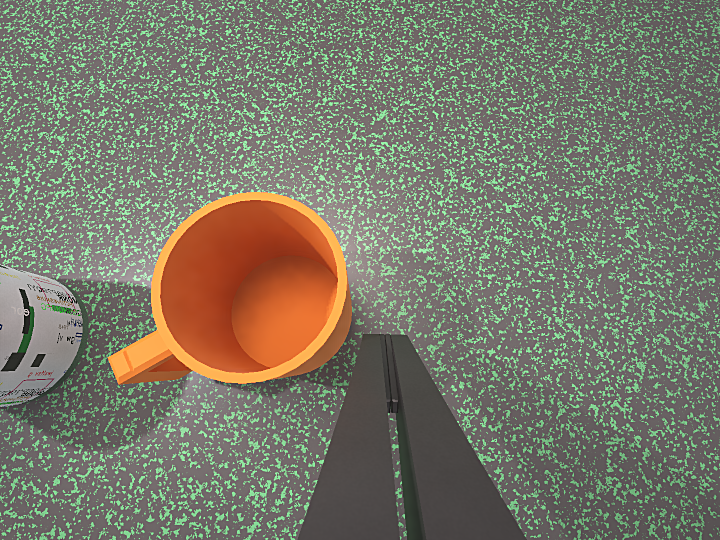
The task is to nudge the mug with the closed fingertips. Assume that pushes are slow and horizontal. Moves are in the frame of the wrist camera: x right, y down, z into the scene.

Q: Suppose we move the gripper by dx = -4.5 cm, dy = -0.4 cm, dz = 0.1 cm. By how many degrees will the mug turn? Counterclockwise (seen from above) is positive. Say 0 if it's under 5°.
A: -15

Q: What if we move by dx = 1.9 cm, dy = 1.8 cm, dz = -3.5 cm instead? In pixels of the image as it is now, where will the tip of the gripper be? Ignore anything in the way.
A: (449, 412)

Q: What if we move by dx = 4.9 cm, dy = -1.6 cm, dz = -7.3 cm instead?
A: (619, 330)
